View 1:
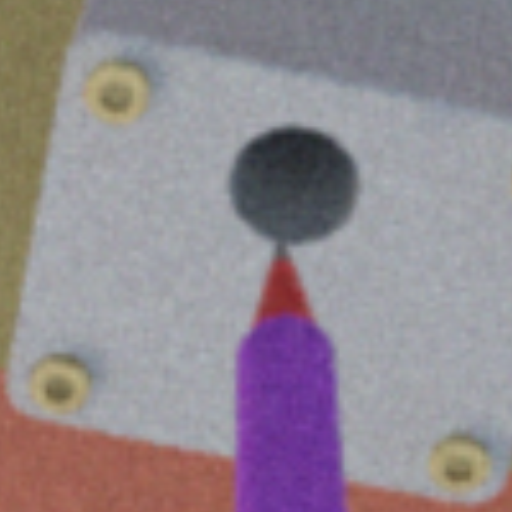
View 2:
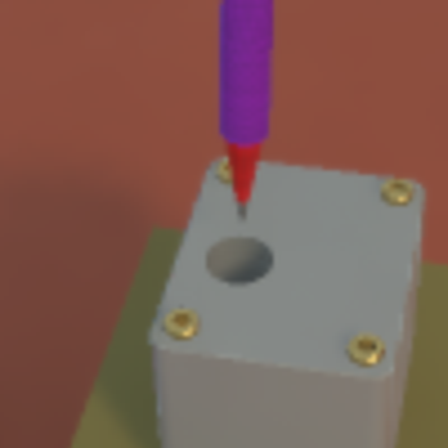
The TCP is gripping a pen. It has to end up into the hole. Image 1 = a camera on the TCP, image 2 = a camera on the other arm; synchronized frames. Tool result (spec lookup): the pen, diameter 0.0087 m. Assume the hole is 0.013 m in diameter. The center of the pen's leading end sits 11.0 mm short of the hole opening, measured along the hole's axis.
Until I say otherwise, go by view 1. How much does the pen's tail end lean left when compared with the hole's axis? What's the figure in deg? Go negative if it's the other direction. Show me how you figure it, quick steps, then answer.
Leading end at (281, 243)
30 mm back along its center line: (288, 419)
If it were straight, that would be at (268, 406)
The difference has a component of 20.8 px right
At about 12.06 px/mm, that's 20.8 / 12.06 = 1.7 mm
Its tail end leans asin(1.7 / 30) = 3° that way, so its leading end points left
So: -3
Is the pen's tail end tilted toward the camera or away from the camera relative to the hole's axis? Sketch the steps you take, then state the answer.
If it were straight, the pen would be seen about 27° from end-on
It's seen about 29° from end-on
Its tail end leans 29 - 27 = 2° away from the camera, so its leading end points toward the camera
So: away
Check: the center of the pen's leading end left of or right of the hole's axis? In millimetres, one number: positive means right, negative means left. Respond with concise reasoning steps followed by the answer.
Leading end at (281, 243), hole at (294, 186)
Gap along the axis ≈ 11.0 mm
Pushed straight in, it lands at (285, 193)
Its miss has a component of 8.6 px left
Scale that way ≈ 10.2 px/mm
Offset = 8.6 / 10.2 = 0.8 mm
So: -0.8
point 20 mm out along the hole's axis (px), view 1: (287, 280)
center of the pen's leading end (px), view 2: (242, 220)
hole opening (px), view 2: (239, 259)
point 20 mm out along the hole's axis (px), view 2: (236, 180)
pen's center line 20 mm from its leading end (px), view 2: (244, 132)
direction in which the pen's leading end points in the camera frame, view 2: [-0.03, 0.77, 0.64]
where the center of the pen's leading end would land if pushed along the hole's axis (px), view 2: (243, 263)
